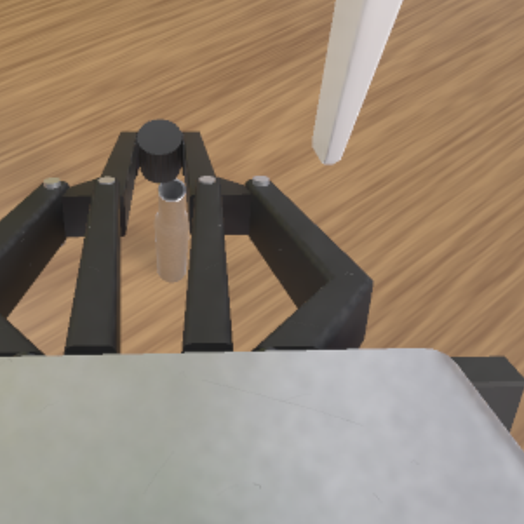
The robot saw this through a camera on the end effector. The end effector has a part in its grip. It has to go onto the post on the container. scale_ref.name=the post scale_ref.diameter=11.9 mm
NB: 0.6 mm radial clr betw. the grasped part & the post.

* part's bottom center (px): (160, 166)
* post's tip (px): (171, 189)
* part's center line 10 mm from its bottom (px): (160, 151)
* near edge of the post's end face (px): (172, 201)
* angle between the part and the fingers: 54.5°
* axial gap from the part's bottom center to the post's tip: 13 mm
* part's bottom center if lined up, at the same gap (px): (171, 172)
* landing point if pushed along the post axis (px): (161, 183)
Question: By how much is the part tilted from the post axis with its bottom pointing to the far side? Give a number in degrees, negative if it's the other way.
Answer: 0.0
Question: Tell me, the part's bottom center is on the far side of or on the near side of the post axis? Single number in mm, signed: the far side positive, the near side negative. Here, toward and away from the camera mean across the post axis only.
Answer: +3
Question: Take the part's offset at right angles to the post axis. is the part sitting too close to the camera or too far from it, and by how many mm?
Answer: too far from the camera, 3 mm
